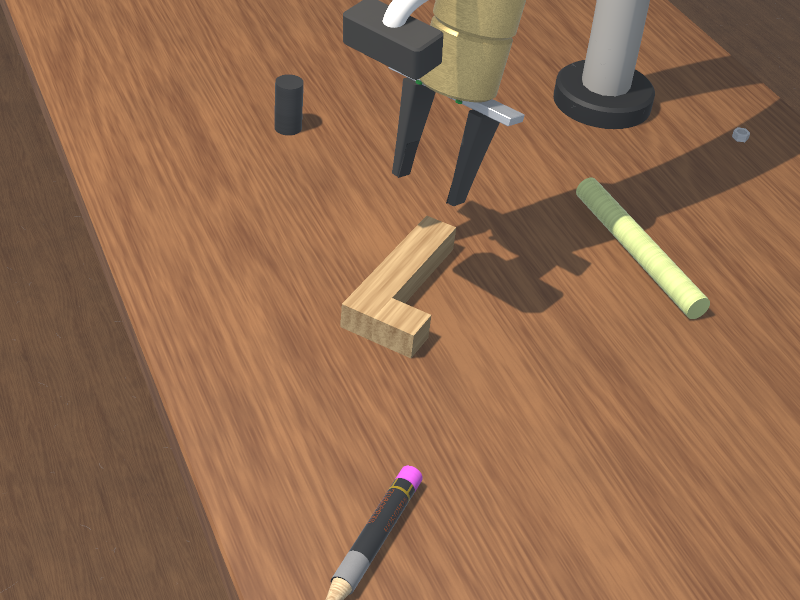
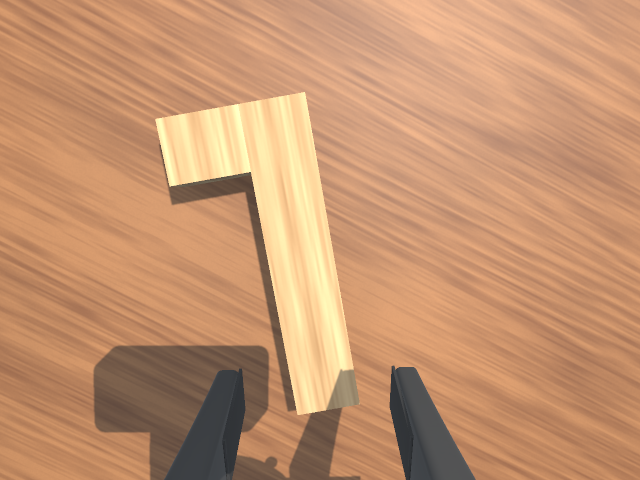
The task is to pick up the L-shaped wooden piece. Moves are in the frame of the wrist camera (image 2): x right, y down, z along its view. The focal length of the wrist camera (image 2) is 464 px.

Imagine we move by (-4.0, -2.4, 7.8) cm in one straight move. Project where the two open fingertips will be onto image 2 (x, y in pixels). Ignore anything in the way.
(184, 283) and (277, 282)

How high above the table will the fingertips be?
-1.0 cm

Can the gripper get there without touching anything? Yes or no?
No

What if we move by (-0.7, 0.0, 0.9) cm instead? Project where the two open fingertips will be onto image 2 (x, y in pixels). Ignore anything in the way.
(227, 379) and (365, 377)

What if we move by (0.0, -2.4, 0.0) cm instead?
(243, 305) and (390, 303)

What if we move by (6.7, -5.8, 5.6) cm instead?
(428, 206) and (531, 205)

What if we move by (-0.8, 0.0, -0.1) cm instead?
(214, 389) and (362, 387)

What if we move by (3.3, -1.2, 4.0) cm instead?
(349, 324) and (462, 322)

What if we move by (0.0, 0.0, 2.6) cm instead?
(256, 365) and (379, 362)

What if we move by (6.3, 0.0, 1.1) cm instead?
(447, 378) and (583, 375)
